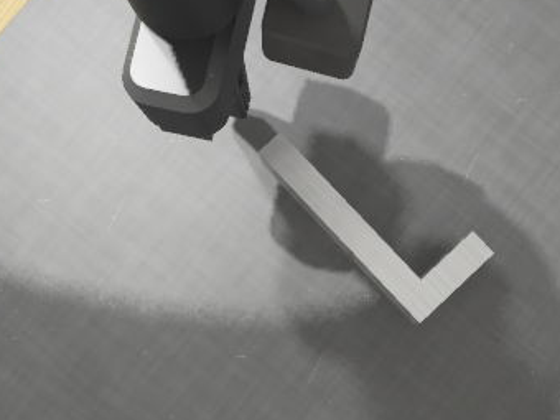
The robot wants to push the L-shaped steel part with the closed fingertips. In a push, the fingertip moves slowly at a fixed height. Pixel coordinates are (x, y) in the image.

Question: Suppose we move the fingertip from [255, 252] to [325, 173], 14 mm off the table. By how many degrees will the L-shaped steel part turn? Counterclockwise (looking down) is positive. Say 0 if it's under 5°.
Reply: -22
